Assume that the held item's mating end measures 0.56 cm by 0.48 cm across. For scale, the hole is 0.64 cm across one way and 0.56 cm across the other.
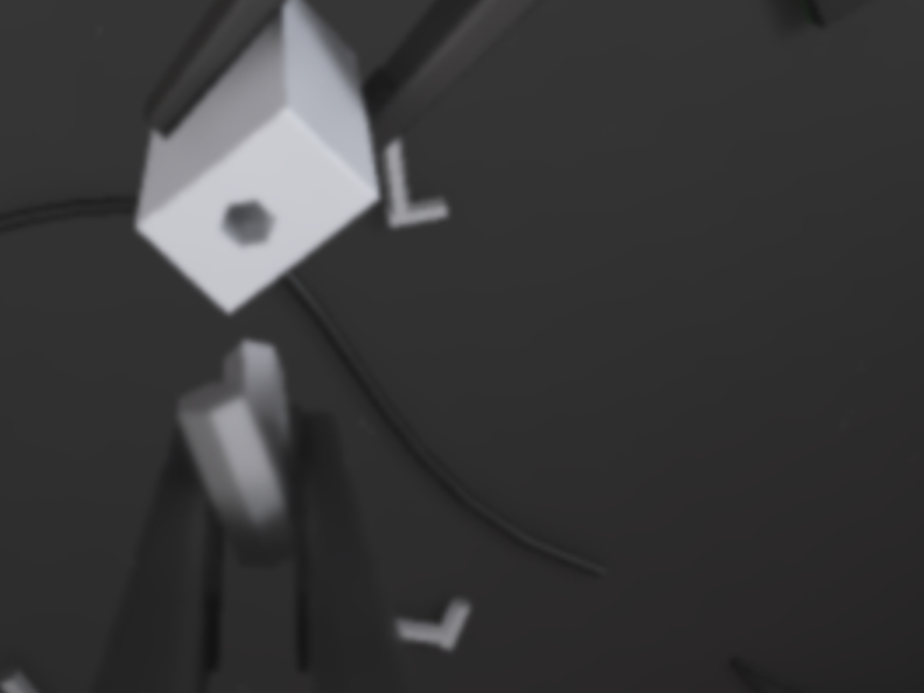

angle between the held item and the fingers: 11.2 degrees
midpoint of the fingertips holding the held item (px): (258, 444)
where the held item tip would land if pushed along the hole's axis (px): (254, 234)
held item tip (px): (253, 364)
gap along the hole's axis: 28.8 mm
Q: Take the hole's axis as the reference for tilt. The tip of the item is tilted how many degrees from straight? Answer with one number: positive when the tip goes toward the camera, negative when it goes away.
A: -8.8°
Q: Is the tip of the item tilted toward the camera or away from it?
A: away
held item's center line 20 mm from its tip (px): (256, 453)
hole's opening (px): (247, 223)
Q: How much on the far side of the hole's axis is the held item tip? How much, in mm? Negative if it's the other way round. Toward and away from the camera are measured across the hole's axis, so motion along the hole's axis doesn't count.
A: +1.3
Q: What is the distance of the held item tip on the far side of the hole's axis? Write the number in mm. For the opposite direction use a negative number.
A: +1.3
